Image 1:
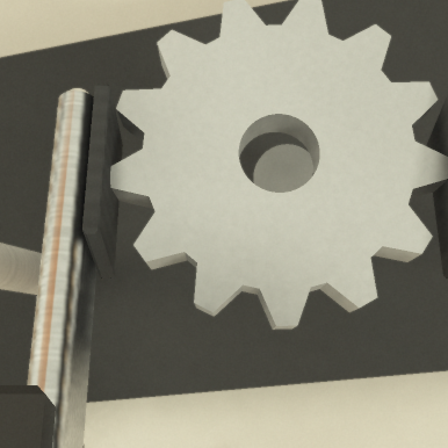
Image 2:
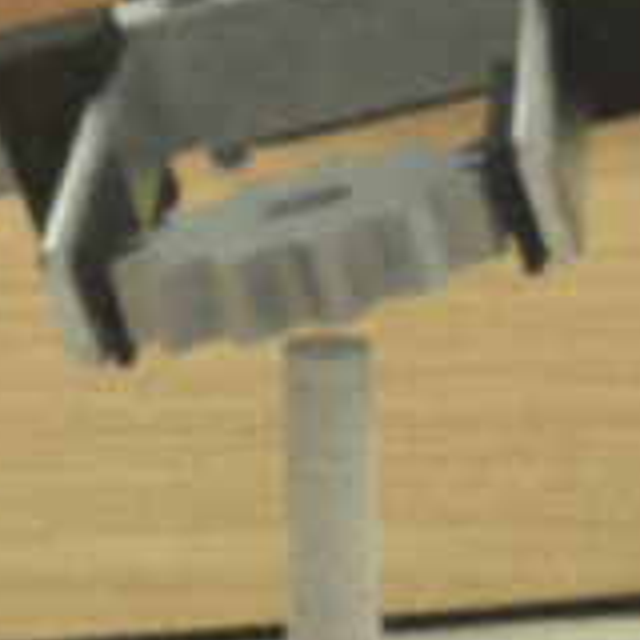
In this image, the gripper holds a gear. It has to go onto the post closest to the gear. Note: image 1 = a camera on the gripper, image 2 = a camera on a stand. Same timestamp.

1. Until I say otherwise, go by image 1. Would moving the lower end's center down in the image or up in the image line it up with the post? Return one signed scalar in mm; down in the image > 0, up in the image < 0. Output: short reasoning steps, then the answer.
Lower end at (275, 168), post at (285, 176)
Gap along the axis ≈ 6.1 mm
Pushed straight on, it lands at (285, 178)
Its miss has a component of 2.5 px down in the image
Scale that way ≈ 7.68 px/mm
Offset = 2.5 / 7.68 = 0.3 mm
Final answer: -0.3
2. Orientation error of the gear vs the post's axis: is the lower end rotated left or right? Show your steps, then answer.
Lower end at (275, 168)
10 mm back along its center line: (280, 147)
If it were straight, that would be at (256, 148)
The difference has a component of 23.6 px right
At about 8.98 px/mm, that's 23.6 / 8.98 = 2.6 mm
Its top leans asin(2.6 / 10) = 15° that way, so its lower end points left
Final answer: Left
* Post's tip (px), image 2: (327, 346)
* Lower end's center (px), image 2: (327, 280)
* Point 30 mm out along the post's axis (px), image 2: (320, 23)
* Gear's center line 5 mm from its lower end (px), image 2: (311, 228)
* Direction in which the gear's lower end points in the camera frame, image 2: [0.28, 0.96, -0.04]
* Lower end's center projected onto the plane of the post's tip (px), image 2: (328, 345)
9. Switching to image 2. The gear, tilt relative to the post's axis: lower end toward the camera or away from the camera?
Toward
